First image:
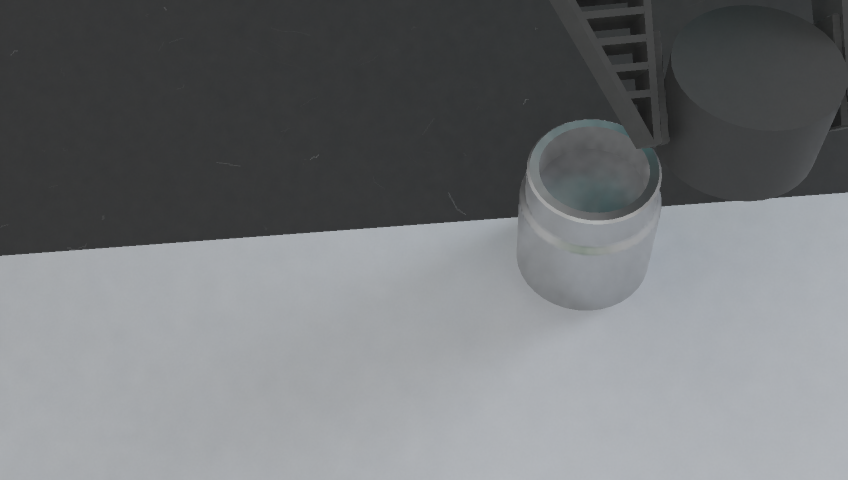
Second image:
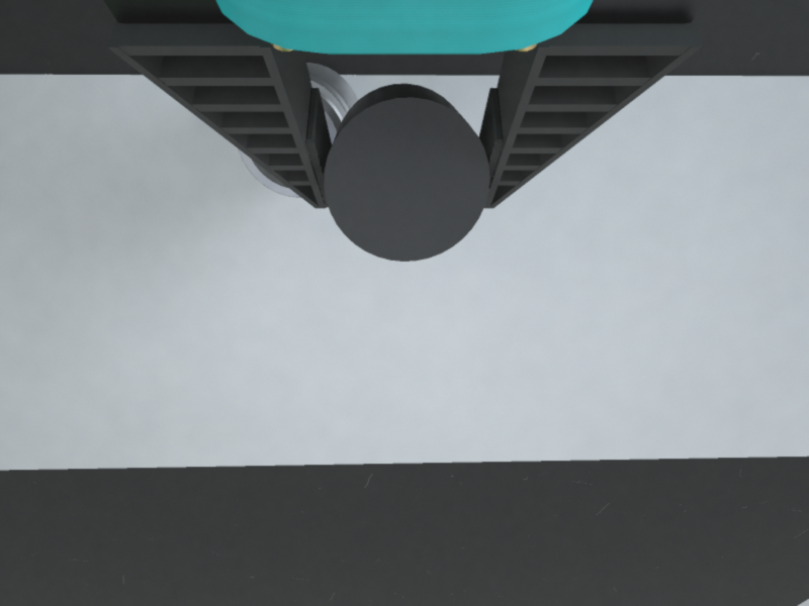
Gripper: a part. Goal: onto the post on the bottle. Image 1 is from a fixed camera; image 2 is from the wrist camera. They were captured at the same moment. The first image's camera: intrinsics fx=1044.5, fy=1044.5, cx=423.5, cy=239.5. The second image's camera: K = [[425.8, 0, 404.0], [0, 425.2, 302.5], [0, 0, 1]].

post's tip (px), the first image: [594, 168]
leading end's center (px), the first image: [733, 138]
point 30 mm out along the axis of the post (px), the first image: [605, 86]
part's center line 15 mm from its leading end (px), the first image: [748, 96]
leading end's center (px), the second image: [402, 159]
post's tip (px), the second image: [292, 143]
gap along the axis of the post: 10.1 mm
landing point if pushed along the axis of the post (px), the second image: [402, 150]
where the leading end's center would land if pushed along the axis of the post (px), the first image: [725, 164]

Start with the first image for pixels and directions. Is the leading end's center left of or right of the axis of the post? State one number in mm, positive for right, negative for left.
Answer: 31.5

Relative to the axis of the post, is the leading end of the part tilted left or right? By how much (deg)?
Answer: 1° left

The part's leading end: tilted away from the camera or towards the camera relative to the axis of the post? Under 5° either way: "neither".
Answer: neither

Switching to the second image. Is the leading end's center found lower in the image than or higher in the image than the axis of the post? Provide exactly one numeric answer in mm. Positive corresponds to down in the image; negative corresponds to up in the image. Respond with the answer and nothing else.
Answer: 2.1
